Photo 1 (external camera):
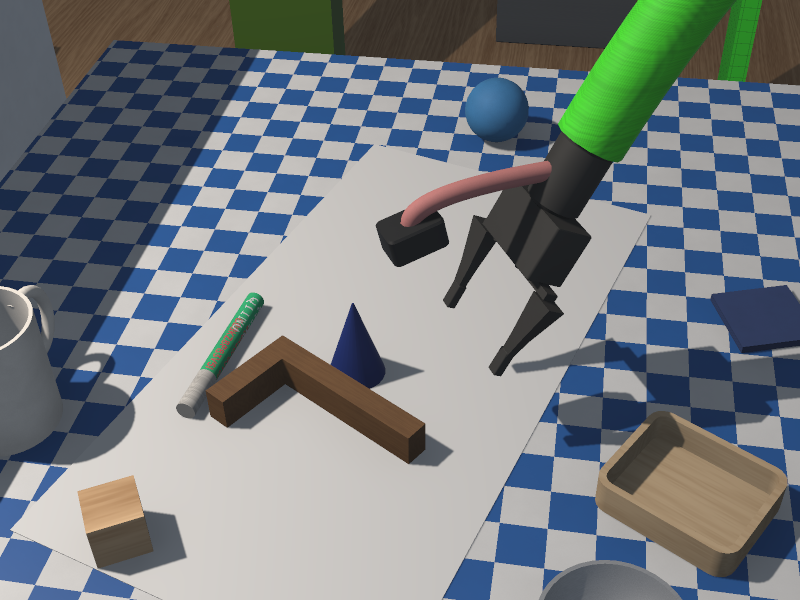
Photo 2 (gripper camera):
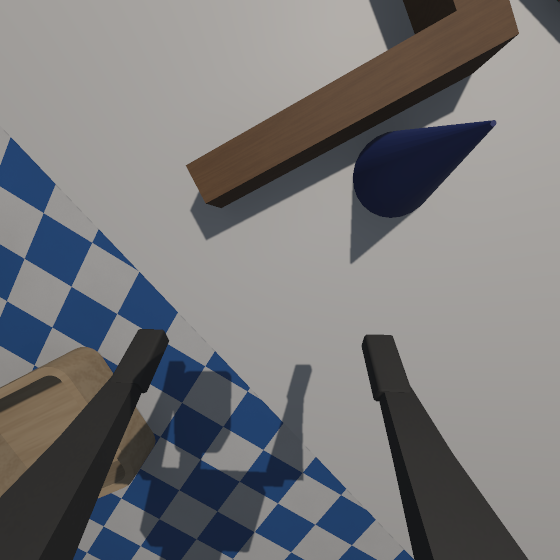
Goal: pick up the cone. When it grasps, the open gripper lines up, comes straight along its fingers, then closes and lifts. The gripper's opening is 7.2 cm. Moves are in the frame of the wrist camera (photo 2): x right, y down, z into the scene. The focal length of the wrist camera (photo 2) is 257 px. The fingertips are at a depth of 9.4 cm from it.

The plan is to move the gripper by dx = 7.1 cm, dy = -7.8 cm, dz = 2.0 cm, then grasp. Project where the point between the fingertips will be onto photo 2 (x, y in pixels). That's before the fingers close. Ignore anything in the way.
(425, 152)

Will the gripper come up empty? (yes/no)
no
